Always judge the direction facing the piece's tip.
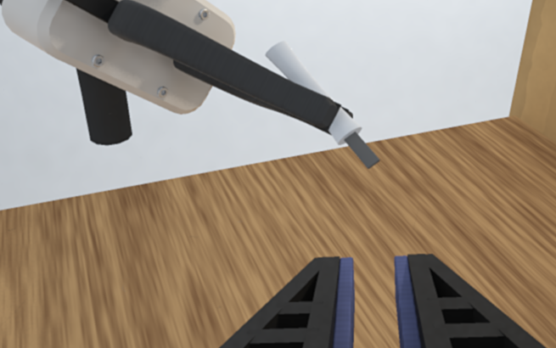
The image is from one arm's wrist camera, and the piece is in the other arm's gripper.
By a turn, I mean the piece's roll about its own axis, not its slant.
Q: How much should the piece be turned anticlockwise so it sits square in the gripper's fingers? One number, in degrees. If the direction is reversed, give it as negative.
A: +18.8
